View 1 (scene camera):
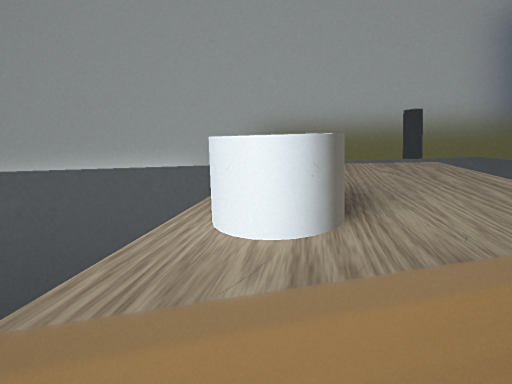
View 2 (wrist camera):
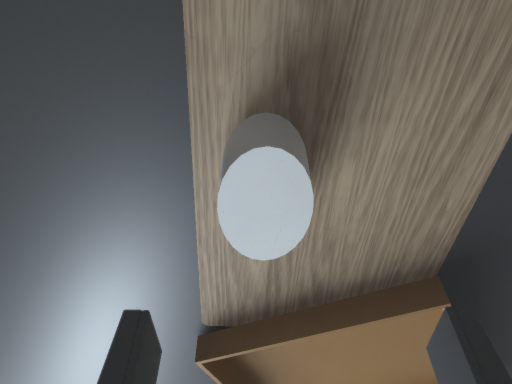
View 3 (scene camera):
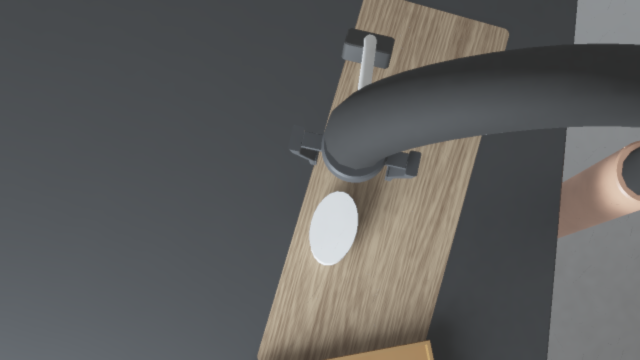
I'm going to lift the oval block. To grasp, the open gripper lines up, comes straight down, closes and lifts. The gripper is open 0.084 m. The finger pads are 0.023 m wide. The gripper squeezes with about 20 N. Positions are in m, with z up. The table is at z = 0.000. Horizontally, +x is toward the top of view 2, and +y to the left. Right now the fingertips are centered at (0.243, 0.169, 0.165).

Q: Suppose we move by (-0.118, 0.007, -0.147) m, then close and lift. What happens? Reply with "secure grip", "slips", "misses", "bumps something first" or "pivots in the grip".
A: slips
